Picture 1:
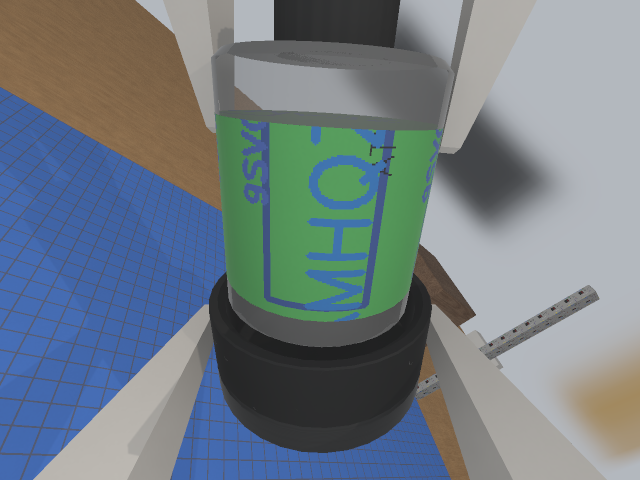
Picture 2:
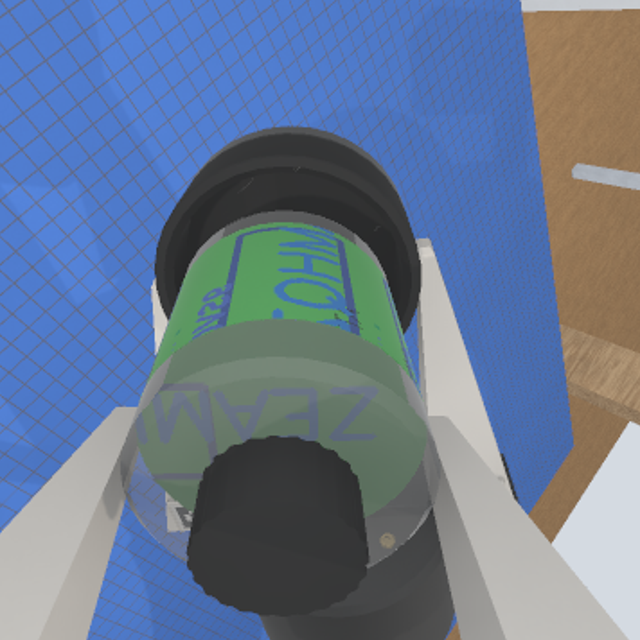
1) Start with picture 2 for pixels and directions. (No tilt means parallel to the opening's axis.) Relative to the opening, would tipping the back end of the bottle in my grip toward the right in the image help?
No
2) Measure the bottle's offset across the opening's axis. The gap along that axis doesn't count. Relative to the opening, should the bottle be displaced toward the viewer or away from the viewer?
Toward the viewer
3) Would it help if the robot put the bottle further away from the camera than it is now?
No
